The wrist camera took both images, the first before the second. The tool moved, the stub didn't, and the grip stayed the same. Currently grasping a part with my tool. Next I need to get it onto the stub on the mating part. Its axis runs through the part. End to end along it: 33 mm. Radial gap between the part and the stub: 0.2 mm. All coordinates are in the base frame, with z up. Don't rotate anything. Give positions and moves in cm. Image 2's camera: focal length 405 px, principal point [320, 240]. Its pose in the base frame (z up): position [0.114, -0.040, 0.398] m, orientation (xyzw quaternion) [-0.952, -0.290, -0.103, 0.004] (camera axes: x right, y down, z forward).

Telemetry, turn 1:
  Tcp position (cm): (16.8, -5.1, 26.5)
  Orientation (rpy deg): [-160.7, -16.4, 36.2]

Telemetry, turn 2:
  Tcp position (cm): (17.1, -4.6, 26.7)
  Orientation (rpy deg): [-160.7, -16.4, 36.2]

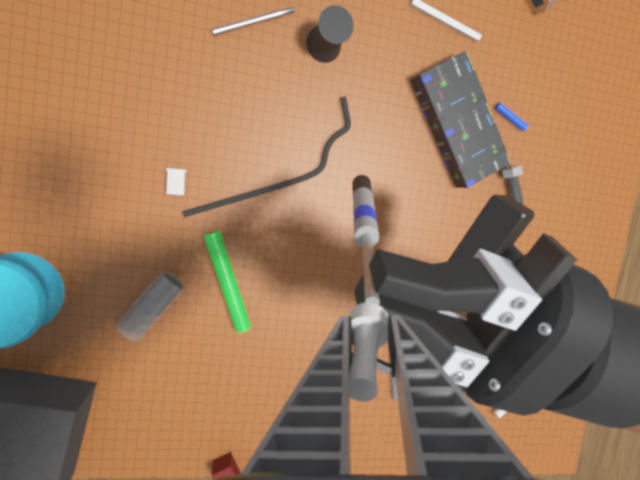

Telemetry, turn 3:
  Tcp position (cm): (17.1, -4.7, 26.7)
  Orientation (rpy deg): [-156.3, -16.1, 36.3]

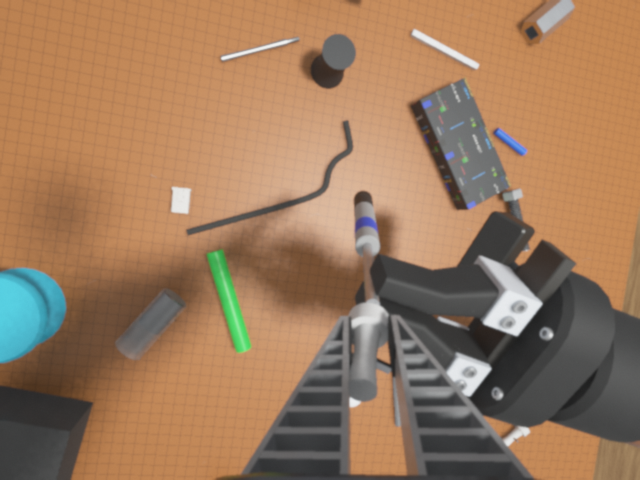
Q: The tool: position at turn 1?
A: (16.8, -5.1, 26.5)

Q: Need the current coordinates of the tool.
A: (17.1, -4.7, 26.7)
